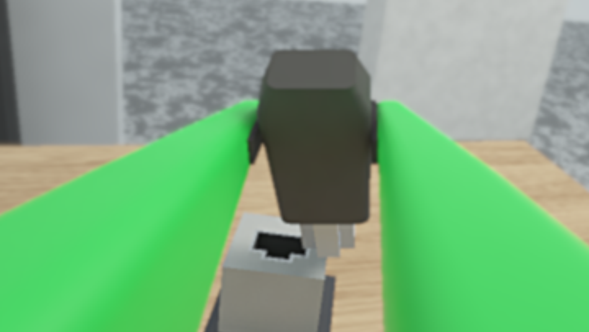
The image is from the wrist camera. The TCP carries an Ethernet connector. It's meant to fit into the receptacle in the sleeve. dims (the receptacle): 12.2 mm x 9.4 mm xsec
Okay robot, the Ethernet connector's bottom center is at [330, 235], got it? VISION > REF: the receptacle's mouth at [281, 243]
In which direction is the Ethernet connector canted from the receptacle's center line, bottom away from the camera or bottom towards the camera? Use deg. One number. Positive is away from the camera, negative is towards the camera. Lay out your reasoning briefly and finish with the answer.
If it were straight, the Ethernet connector would be seen about 55° from end-on
It's seen about 28° from end-on
Its rear end leans 55 - 28 = 27° towards the camera, so its bottom points away from the camera
So: 27

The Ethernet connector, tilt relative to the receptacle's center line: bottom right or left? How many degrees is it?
8 degrees right

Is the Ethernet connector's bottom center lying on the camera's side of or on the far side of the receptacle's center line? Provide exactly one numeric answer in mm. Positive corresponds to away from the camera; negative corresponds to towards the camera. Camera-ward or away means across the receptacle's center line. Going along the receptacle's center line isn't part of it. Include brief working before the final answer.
Bottom at [330, 235], receptacle at [281, 243]
Gap along the axis ≈ 3.9 mm
Pushed straight in, it lands at [328, 249]
Its miss has a component of 1.4 px towards the camera
Scale that way ≈ 2.61 px/mm
Offset = 1.4 / 2.61 = 0.5 mm
So: -0.5
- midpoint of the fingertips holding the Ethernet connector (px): [321, 110]
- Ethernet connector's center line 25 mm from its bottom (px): [323, 173]
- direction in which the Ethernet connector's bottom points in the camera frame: [0.00, 0.65, 0.76]
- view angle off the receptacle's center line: 54 degrees
